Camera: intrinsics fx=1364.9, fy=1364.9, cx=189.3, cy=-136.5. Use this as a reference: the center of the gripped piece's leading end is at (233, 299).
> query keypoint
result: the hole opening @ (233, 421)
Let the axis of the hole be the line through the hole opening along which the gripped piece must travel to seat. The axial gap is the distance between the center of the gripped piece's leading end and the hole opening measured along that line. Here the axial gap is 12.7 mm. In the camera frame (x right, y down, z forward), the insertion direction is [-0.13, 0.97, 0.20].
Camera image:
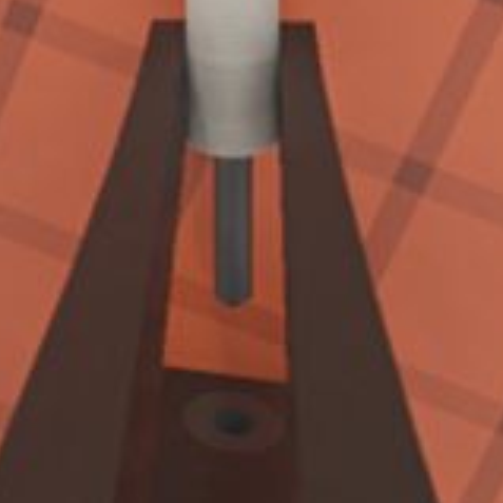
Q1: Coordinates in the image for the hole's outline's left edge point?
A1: (211, 417)
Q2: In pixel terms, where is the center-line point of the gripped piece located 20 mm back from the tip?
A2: (233, 118)
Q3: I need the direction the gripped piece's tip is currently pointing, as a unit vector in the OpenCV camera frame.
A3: [0.01, 0.97, 0.23]
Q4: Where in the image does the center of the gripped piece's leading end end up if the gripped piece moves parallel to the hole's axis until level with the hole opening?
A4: (217, 409)
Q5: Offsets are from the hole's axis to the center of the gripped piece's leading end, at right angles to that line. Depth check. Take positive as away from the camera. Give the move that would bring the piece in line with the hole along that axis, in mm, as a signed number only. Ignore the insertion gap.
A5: -2
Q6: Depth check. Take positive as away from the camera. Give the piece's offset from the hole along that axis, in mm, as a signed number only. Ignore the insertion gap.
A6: +2
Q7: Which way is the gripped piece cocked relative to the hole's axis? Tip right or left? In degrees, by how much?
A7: Right, 7.8°
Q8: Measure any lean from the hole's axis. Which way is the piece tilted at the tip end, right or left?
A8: Right
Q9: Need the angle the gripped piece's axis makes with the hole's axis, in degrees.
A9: 8.2°
